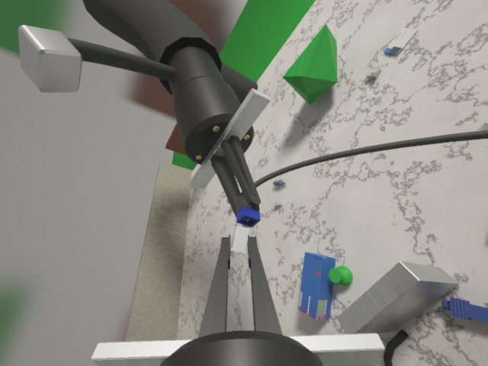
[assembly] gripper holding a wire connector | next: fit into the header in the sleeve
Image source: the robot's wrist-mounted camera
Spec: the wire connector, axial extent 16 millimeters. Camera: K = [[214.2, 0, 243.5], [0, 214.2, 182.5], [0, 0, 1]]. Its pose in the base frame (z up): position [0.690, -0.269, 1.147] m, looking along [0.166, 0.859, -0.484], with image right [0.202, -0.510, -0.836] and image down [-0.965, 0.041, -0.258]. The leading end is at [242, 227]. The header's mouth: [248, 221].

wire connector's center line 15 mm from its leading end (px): [238, 250]
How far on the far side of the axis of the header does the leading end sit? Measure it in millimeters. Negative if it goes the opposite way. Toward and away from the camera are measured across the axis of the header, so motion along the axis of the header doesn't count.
-1.7
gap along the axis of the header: 5.8 mm
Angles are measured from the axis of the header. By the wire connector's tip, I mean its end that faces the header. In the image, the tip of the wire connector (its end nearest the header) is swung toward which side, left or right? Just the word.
right
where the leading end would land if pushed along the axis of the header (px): [242, 220]
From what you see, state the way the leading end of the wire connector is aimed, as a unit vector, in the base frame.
[0.99, 0.13, -0.05]
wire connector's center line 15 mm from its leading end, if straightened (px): [242, 247]
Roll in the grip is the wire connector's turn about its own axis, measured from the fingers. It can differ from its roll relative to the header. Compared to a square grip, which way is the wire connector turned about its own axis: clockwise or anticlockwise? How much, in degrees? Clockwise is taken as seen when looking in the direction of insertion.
Can't tell exactly from this view: probably between 21° clockwise and 12° anticlockwise. I'd look again from closer, or from another side.
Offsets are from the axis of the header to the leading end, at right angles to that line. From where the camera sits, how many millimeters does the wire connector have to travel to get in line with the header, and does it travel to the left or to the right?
4.4 mm, to the right
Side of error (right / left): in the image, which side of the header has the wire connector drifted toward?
Left
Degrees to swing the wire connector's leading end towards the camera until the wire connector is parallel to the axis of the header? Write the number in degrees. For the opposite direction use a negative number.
-26
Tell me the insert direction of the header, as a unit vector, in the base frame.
[0.80, 0.58, -0.13]
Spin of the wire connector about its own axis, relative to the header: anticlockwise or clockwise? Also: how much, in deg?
Can't tell exactly from this view: probably between 4° anticlockwise and 37° anticlockwise. I'd look again from closer, or from another side.
